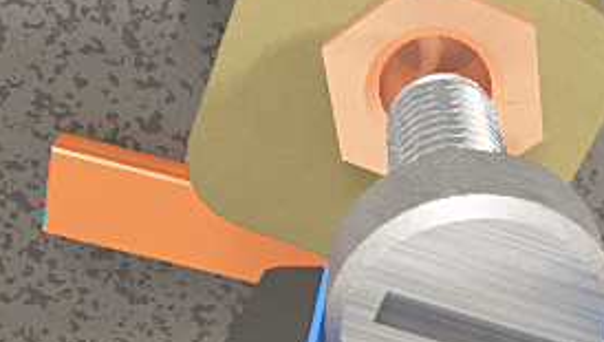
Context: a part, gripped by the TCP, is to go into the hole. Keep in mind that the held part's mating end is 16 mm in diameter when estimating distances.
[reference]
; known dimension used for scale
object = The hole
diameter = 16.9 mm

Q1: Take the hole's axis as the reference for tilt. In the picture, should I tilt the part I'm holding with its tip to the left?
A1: No
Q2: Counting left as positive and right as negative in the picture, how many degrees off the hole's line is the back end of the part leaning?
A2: -4.0°
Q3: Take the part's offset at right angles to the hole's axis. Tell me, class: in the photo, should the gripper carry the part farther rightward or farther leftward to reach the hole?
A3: It should carry it farther leftward.
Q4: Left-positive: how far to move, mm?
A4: 0.9 mm
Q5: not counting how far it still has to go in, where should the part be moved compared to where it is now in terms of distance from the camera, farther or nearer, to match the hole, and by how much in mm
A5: nearer, 0.8 mm
